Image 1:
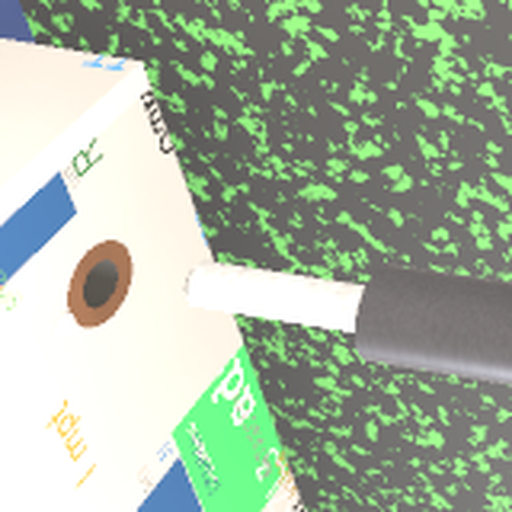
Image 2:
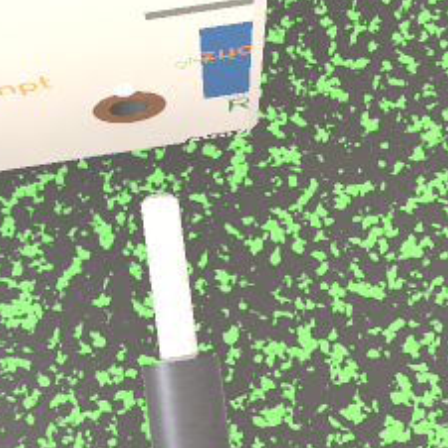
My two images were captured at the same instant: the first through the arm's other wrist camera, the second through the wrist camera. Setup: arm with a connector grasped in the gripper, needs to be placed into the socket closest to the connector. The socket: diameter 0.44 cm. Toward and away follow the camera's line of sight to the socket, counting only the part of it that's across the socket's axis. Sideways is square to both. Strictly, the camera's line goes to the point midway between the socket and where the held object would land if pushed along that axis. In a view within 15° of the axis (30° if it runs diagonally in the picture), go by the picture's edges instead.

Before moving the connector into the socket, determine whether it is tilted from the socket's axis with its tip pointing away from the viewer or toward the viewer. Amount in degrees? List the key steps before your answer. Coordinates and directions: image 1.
Tip at [194, 282]
20 mm back along its center line: [399, 315]
If it were straight, that would be at [389, 324]
The difference has a component of 8.3 px away from the viewer
At about 5.69 px/mm, that's 8.3 / 5.69 = 1.5 mm
Its rear end leans asin(1.5 / 20) = 4° that way, so its tip points toward the viewer
Final answer: 4 degrees toward
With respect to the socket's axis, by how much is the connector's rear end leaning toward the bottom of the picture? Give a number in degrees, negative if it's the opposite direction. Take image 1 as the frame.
-3
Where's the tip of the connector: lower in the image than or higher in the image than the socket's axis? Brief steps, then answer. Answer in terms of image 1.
Tip at [194, 282], socket at [100, 283]
Gap along the axis ≈ 9.9 mm
Pushed straight in, it lands at [103, 262]
Its miss has a component of 21.2 px toward the top of the picture
Scale that way ≈ 11.6 px/mm
Offset = 21.2 / 11.6 = 1.8 mm
Final answer: Higher
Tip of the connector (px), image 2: [158, 196]
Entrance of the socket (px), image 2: [129, 107]
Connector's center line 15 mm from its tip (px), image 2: [176, 334]
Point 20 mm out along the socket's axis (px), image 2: [157, 287]
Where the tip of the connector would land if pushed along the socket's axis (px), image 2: [144, 109]
